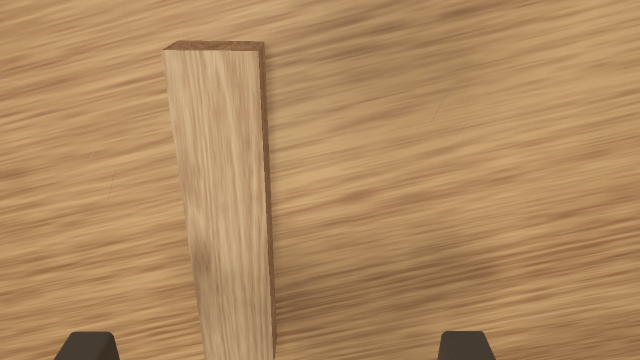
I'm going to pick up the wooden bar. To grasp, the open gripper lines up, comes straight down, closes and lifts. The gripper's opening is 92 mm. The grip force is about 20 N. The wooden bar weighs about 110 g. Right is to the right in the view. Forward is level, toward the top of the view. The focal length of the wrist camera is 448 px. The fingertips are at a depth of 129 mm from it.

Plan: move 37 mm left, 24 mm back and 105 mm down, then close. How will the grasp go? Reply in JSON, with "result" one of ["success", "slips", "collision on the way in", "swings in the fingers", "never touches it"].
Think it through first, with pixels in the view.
Open fingertips: [136, 226] and [313, 226]
Their height above the table: 13 mm
Way in: clear.
The fingers overlap it by 12 mm from their tips.
Width at the pads: 39 mm
Once gripped, the pads press on it head-on.
Weight: about 110 g
Center of mass: [231, 225], 1 mm horizontally from the middle of where it's gripped
The pads can hold that.
Answer: {"result": "success"}

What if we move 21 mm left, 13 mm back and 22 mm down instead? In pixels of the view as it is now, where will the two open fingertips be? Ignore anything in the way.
[89, 327] and [357, 326]

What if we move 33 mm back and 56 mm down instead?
[184, 305] and [397, 304]

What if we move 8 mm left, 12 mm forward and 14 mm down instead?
[102, 283] and [404, 282]
